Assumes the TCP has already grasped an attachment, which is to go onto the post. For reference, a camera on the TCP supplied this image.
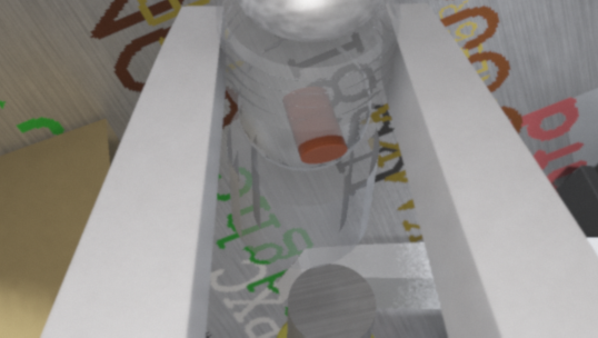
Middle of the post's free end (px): (331, 303)
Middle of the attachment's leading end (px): (300, 207)
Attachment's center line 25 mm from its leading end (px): (303, 132)
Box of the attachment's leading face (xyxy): [231, 151, 369, 269]
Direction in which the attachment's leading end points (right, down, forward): [0.03, 0.65, 0.76]
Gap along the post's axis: 20.9 mm
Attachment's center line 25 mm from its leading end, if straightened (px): (303, 132)
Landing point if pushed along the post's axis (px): (298, 258)

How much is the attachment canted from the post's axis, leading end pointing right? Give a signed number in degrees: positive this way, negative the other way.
0.0

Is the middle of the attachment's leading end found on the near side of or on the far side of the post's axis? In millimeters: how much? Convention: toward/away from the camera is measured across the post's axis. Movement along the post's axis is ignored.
9.6 mm to the far side
